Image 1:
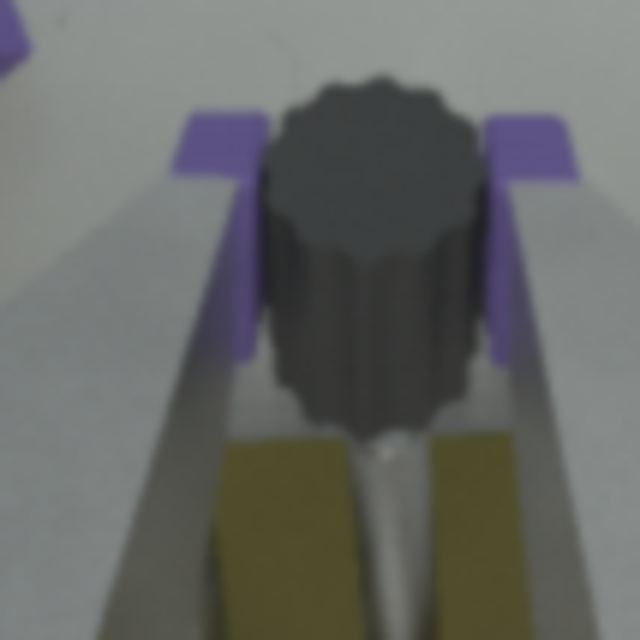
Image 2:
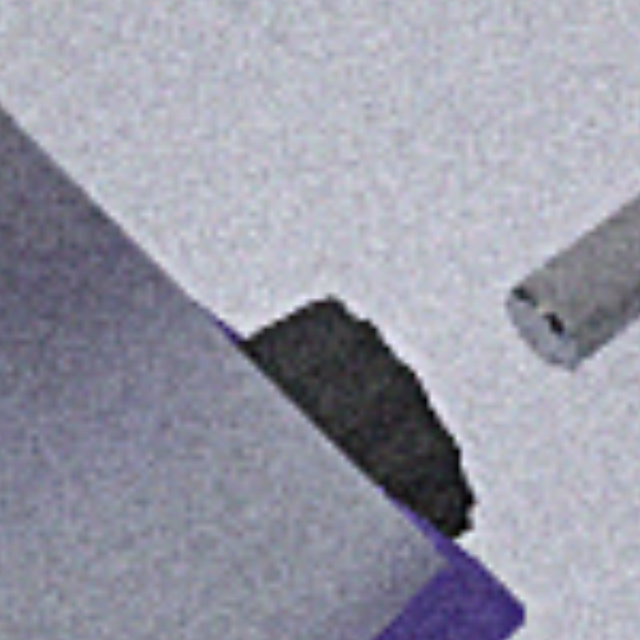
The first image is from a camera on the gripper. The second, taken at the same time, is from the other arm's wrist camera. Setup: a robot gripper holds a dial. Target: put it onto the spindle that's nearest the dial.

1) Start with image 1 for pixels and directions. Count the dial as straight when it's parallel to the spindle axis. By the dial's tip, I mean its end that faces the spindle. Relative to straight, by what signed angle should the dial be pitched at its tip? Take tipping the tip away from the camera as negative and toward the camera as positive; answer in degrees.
+5°
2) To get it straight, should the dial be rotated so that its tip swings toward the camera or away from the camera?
Toward the camera
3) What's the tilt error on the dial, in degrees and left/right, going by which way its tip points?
3° left
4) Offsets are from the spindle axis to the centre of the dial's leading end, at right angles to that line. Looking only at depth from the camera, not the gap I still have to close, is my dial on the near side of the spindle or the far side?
It's on the near side.
